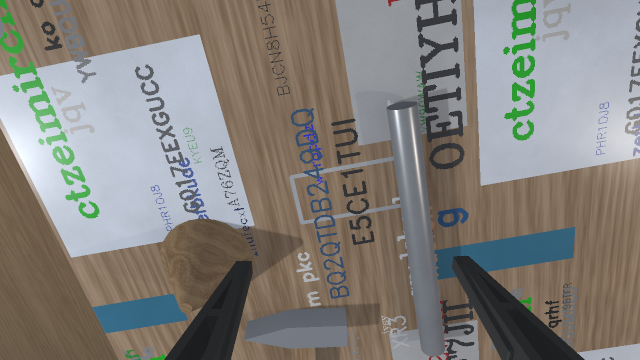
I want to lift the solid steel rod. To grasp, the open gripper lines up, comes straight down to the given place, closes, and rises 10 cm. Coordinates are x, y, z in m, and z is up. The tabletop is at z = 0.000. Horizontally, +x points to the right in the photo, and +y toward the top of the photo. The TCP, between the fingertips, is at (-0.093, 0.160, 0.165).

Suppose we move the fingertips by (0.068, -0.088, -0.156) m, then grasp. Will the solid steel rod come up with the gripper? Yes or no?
Yes
